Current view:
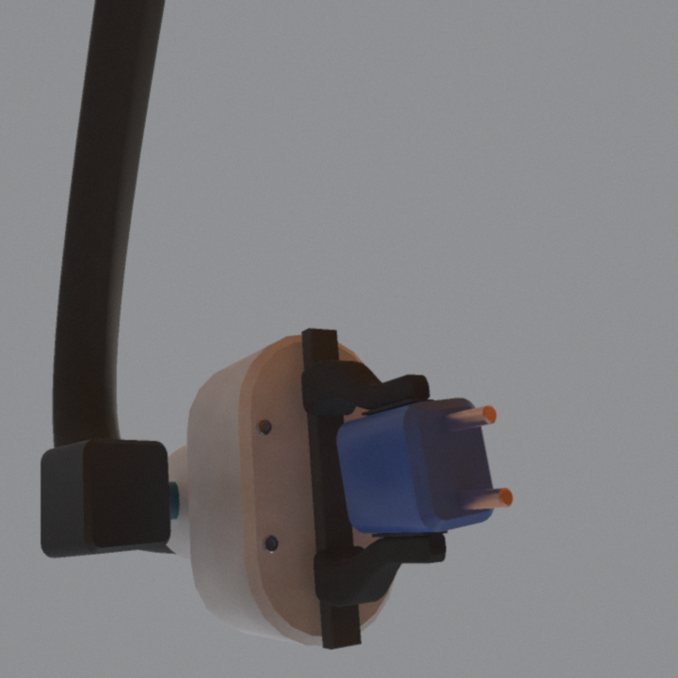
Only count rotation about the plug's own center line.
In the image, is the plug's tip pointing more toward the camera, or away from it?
Toward
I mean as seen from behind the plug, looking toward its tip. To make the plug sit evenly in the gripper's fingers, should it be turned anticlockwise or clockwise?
Anticlockwise
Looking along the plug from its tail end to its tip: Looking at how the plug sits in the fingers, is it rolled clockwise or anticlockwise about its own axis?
Clockwise
